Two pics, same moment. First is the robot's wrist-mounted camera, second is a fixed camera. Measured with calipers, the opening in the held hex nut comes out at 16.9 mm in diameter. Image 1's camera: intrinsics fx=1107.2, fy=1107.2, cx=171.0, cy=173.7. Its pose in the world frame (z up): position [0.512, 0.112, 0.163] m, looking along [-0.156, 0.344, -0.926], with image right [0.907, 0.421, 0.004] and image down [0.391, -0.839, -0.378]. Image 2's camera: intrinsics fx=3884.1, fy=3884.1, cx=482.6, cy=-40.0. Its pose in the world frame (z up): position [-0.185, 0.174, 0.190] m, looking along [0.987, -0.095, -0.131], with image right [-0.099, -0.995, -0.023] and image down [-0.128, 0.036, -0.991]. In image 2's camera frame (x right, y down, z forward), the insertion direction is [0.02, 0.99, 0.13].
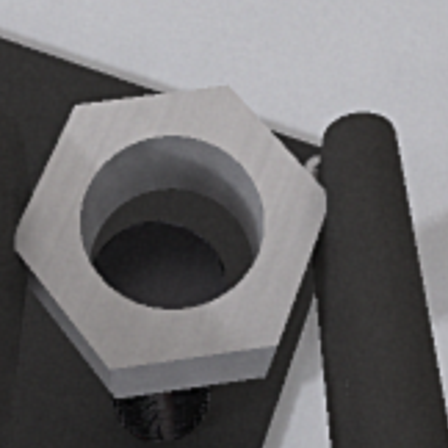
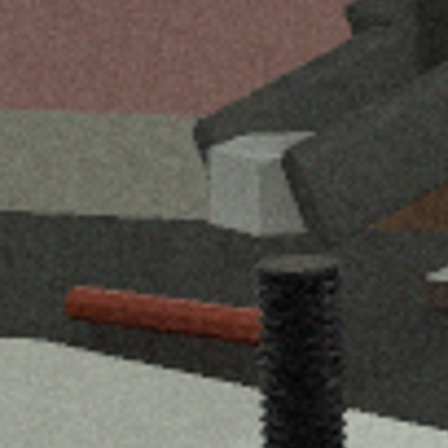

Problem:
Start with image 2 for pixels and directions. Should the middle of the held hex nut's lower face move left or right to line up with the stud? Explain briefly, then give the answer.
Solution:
Bottom at (293,220), stud at (298,262)
Gap along the axis ≈ 7.5 mm
Pushed straight on, it lands at (295,261)
Its miss has a component of 3.7 px left
Scale that way ≈ 5.6 px/mm
Offset = 3.7 / 5.6 = 0.7 mm
So: Right
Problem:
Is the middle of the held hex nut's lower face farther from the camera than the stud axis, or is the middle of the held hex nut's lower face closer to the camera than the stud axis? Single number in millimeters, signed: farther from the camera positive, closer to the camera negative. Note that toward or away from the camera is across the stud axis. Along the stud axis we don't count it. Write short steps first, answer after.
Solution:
Image 2: bottom at (293,220), stud at (298,262)
Image 1: bottom at (171,264), stud at (157,285)
Let g be the gap along the axis, d the offset away from image 2's camera, and s the offset to the right in image 2
s ≈ -0.7 mm
In image 2 it looks 7.7 mm out along the axis: 0.98 g + 0.21 d = 7.7
In image 1 it looks 1.5 mm across the axis (right is positive): 0.87 d - 0.49 s = 1.5
Solving: g = 7.6 mm, d = 1.3 mm
So: 1.3
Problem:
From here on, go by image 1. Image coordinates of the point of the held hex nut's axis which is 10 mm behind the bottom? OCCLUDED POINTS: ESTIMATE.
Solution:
(172,232)
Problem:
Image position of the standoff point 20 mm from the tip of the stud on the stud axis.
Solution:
(155,223)
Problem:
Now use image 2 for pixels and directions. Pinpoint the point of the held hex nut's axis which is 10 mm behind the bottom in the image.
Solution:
(292,165)
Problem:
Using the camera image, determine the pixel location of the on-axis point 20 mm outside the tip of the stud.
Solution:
(295,152)
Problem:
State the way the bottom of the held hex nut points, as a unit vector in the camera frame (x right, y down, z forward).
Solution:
[0.02, 0.99, 0.13]
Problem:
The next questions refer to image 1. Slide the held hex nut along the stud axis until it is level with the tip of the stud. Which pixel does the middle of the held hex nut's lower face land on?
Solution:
(171,285)
